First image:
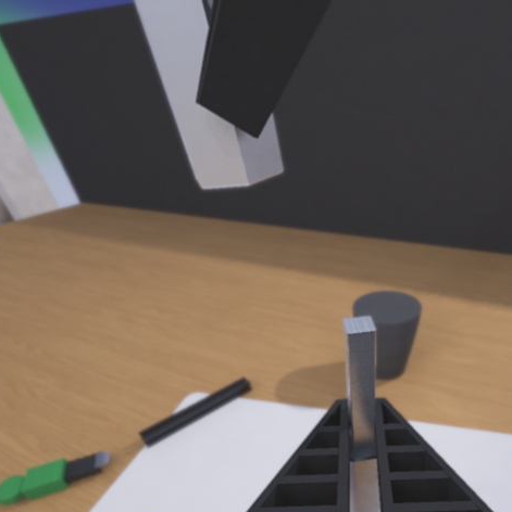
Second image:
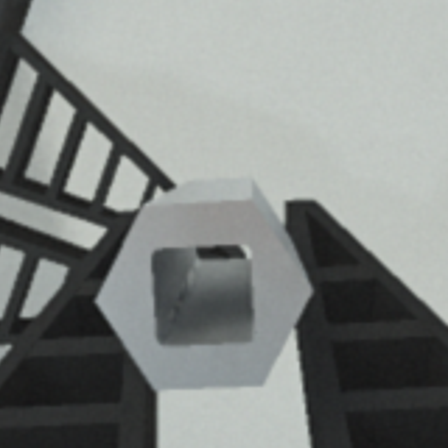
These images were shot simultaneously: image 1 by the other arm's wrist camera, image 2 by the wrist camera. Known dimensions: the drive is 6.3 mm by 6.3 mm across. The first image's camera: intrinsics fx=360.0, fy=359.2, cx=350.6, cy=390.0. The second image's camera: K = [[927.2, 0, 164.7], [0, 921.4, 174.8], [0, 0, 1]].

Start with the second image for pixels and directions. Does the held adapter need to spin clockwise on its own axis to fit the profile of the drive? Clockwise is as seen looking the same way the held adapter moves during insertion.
yes
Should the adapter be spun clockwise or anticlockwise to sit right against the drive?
clockwise
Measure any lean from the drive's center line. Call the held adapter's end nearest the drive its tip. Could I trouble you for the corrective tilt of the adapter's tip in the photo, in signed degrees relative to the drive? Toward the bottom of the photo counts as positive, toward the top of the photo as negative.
-4°
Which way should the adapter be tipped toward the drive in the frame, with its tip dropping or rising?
rising
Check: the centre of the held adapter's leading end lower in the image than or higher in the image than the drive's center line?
higher
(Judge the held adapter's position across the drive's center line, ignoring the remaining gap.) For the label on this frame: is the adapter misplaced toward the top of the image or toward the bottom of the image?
Top
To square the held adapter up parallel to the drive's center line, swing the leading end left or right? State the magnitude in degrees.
left, 1°
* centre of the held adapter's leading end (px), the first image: [239, 176]
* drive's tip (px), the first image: [358, 324]
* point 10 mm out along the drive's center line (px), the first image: [357, 280]
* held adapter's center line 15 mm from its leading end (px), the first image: [204, 46]
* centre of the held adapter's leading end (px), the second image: [223, 231]
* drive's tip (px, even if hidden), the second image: [197, 318]
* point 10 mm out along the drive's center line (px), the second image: [194, 335]
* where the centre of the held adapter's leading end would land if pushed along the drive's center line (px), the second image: [224, 201]
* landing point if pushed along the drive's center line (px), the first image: [273, 333]
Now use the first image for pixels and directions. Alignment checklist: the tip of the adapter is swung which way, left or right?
right
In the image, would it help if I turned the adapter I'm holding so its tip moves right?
No
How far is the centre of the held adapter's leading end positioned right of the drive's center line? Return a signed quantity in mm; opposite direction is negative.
-18.5
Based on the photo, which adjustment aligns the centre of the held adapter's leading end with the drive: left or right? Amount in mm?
right, 18.5 mm
